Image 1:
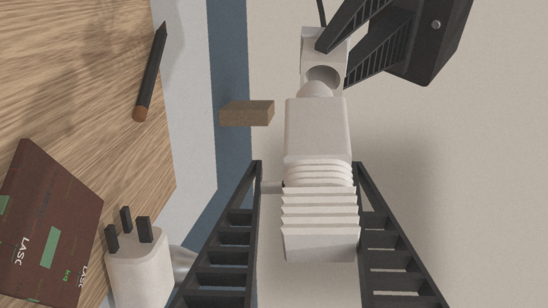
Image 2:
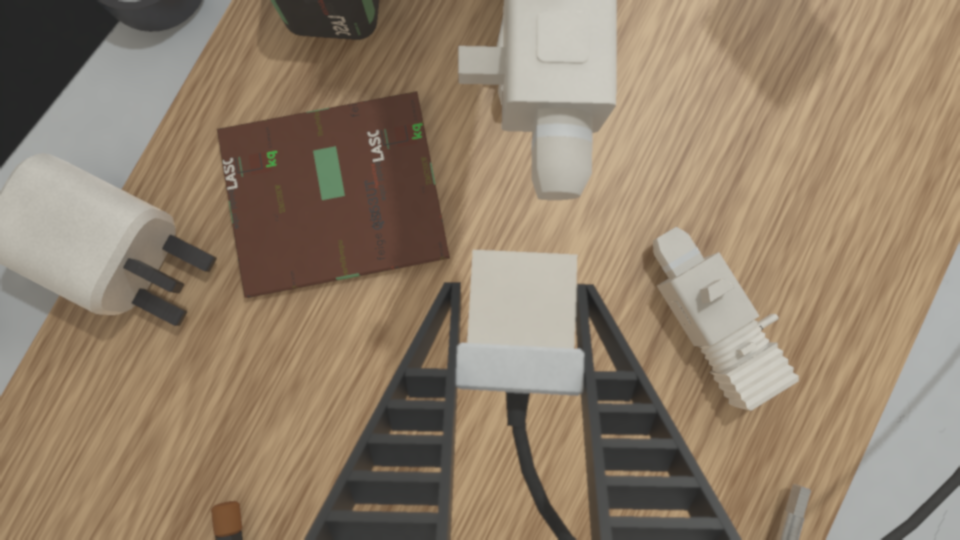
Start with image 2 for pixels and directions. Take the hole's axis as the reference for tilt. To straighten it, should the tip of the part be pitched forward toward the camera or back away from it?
The tip should be pitched forward toward the camera.
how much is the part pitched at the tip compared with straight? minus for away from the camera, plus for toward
-5°
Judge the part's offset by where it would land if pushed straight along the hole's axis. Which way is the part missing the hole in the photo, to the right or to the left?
It's missing it to the right.
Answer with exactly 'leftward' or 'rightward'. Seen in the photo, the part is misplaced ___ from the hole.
rightward
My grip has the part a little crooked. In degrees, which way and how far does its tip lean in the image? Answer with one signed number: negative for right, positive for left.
-2°
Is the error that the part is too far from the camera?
Yes
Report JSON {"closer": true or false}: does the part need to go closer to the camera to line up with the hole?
{"closer": true}
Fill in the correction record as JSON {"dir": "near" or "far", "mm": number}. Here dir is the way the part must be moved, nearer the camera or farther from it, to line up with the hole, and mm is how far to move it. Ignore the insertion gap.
{"dir": "near", "mm": 2.8}
